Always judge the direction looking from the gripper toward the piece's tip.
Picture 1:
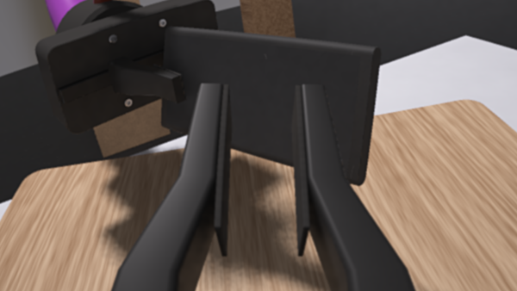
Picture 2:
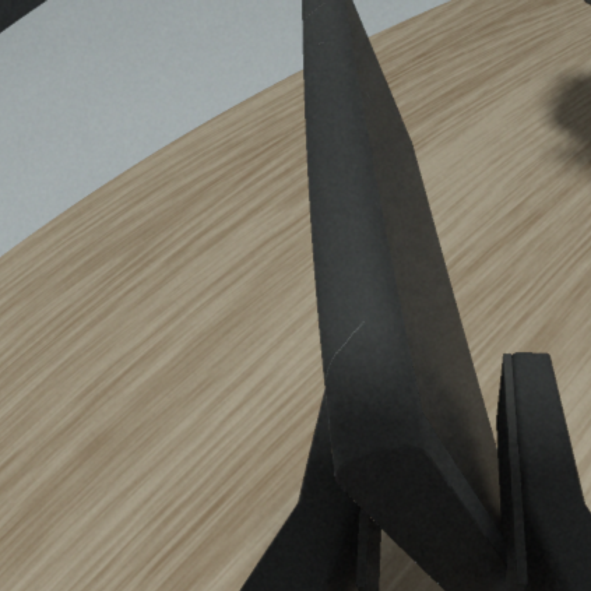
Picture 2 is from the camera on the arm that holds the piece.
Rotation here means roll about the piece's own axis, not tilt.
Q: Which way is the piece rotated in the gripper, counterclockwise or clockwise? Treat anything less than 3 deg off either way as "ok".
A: Counterclockwise
